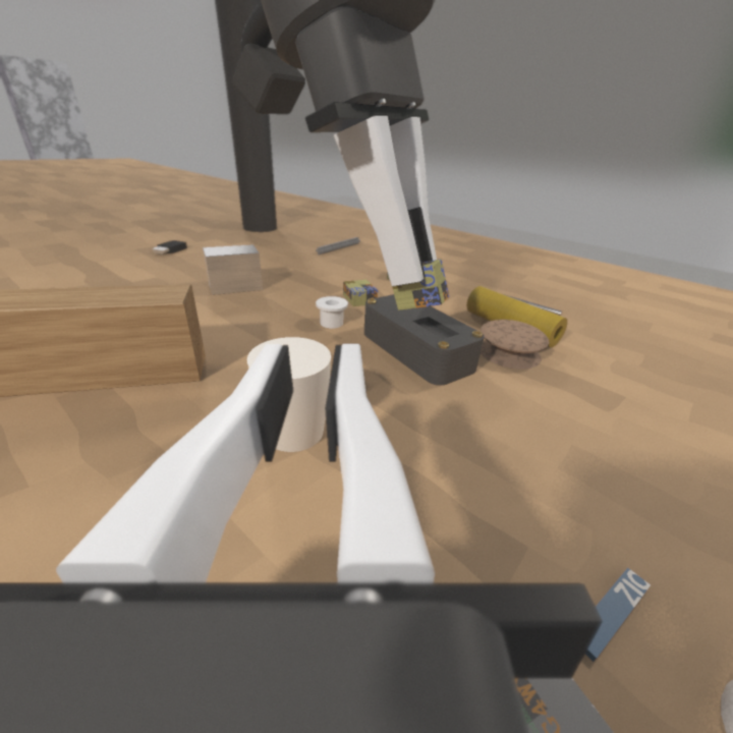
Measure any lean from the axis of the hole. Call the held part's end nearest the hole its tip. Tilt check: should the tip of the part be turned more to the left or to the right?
left
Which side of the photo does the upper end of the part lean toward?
The left.
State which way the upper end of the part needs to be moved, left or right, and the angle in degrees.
Right, 21 degrees
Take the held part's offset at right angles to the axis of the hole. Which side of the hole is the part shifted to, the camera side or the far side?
The camera side, 13.7 mm.
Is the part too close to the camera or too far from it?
Too close
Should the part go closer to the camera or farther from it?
Farther
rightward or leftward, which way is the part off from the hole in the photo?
leftward
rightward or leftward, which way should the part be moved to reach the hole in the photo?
rightward
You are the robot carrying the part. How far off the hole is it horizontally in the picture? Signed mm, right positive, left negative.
-8.8 mm
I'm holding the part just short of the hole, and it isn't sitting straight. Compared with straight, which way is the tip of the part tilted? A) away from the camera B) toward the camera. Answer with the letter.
B
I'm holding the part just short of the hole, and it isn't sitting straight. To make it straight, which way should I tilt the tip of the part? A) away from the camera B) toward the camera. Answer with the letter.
A
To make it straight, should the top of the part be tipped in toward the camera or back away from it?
It should be tipped 5 degrees in toward the camera.
